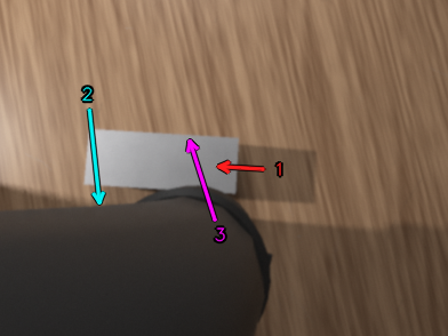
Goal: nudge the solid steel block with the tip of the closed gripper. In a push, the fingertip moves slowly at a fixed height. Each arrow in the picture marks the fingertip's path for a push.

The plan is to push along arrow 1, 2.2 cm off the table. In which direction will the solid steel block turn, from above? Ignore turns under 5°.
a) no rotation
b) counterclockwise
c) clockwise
a
